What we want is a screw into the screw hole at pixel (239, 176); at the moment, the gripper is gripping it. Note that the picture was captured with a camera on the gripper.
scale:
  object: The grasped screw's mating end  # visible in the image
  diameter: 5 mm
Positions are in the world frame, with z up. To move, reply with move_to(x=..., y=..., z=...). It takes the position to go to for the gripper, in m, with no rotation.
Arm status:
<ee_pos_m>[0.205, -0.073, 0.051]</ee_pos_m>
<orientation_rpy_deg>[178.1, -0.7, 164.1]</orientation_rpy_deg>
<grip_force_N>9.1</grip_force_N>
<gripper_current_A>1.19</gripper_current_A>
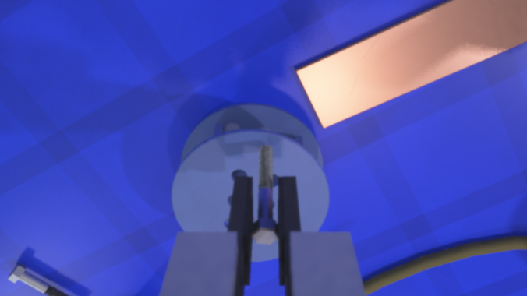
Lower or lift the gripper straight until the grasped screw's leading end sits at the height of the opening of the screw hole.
move_to(x=0.205, y=-0.073, z=0.049)
